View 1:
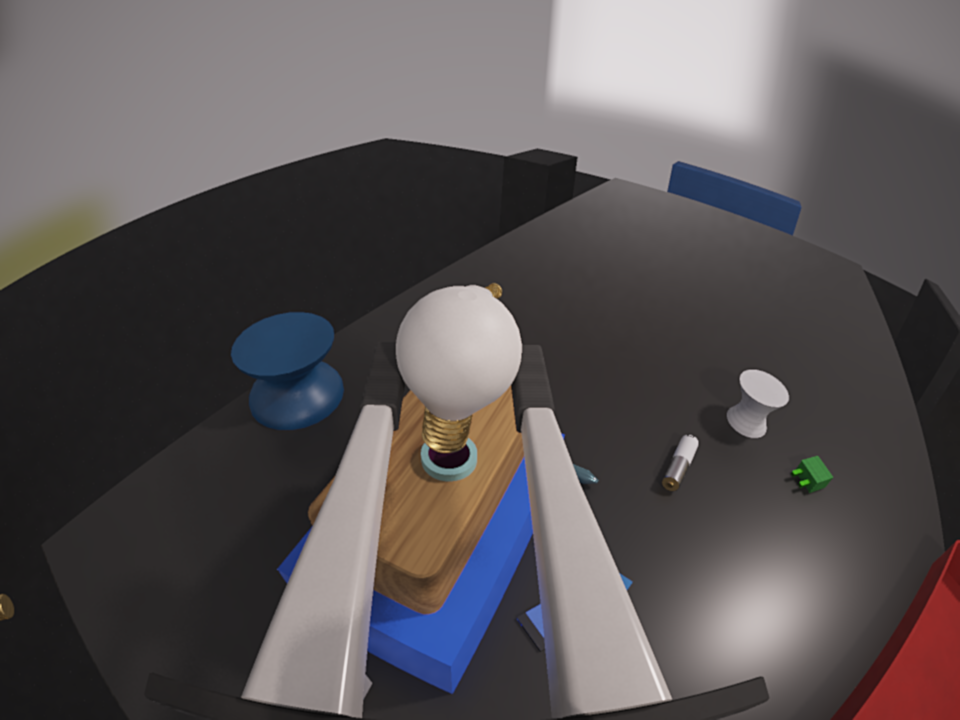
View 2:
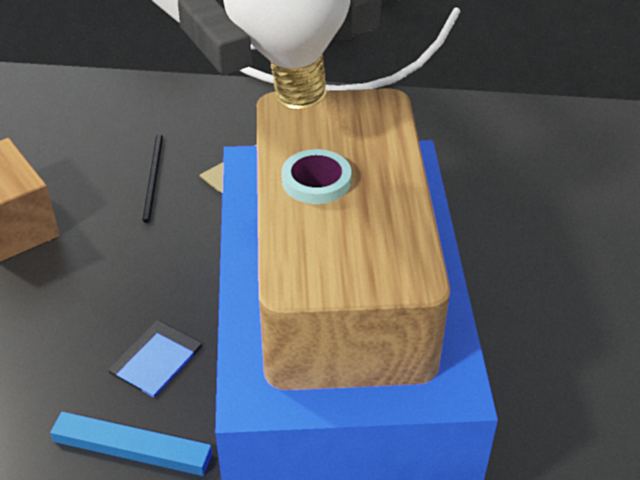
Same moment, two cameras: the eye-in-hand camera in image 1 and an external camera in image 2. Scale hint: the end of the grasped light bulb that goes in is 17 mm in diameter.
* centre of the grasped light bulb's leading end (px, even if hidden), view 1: (444, 436)
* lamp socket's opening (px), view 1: (449, 452)
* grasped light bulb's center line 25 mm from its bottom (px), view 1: (453, 384)
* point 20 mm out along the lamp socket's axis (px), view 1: (449, 418)
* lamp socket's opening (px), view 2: (316, 171)
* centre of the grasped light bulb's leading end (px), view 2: (301, 94)
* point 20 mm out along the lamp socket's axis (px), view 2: (316, 123)
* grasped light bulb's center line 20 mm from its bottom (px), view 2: (294, 44)
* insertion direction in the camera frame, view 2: [0.00, 0.72, 0.69]
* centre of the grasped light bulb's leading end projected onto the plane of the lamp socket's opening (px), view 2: (302, 149)
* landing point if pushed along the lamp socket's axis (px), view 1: (445, 476)
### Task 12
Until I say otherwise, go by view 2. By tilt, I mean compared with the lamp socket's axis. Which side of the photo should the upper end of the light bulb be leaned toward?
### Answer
The right.
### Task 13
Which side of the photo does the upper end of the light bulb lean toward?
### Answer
The left.
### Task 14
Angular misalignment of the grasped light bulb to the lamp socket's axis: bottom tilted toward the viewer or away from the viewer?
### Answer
away
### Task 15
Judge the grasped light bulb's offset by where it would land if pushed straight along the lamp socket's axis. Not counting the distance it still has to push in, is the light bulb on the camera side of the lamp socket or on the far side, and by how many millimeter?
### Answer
On the far side, 11 mm.
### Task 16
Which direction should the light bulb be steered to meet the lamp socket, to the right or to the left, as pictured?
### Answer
It should be steered to the right.
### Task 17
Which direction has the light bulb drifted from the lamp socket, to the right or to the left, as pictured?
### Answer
It has drifted to the left.
